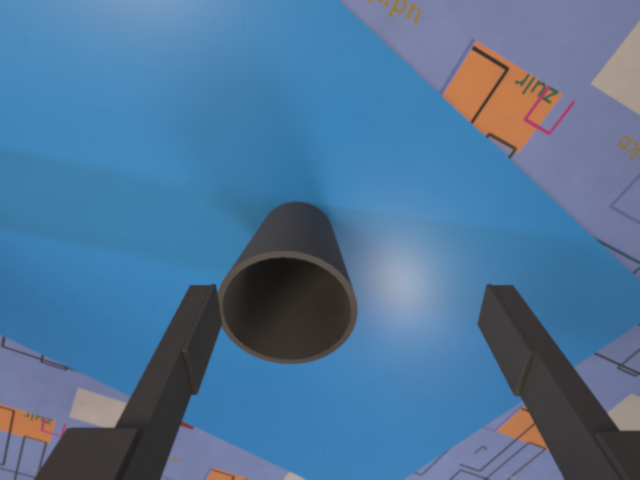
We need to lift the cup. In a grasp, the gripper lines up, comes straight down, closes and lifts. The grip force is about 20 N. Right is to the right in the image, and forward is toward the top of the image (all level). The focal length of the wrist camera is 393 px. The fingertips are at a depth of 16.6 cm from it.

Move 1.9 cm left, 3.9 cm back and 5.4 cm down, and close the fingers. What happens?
It's held firmly, and lifts cleanly.

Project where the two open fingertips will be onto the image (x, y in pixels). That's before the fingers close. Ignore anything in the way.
(216, 301) and (403, 301)

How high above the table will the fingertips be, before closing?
6.8 cm
